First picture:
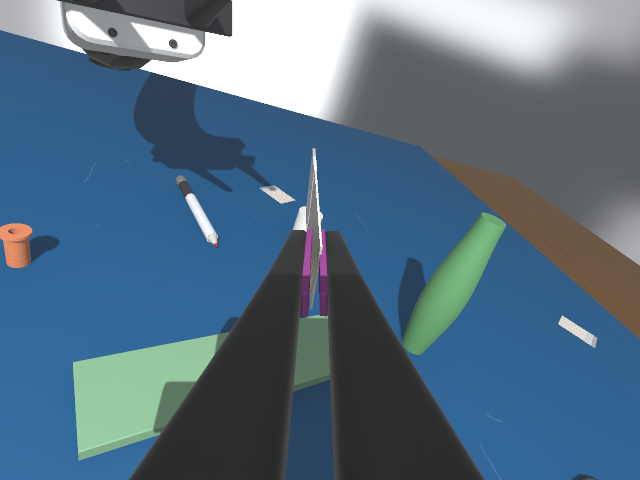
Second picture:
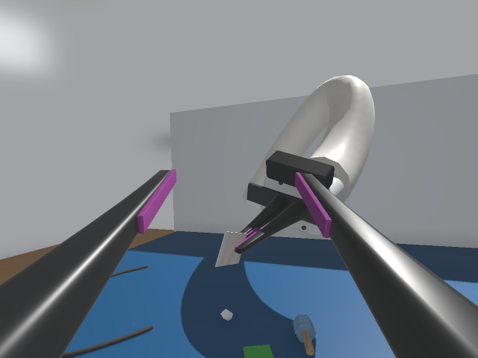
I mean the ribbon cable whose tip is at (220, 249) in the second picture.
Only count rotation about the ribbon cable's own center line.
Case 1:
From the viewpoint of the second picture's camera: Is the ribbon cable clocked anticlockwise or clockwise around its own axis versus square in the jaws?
anticlockwise
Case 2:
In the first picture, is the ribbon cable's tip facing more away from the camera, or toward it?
away
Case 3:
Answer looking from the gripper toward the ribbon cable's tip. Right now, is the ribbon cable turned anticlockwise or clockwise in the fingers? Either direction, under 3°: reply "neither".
clockwise
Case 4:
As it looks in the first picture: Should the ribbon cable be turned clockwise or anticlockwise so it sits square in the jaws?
anticlockwise
